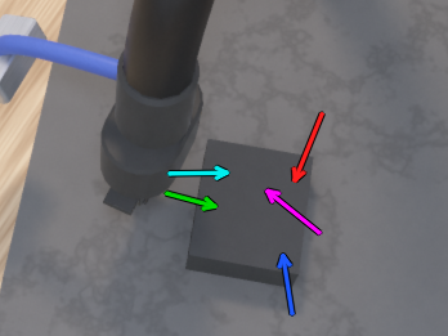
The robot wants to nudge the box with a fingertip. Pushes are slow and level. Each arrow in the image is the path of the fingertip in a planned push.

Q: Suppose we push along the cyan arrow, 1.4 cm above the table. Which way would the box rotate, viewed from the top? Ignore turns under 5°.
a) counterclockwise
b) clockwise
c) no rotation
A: b
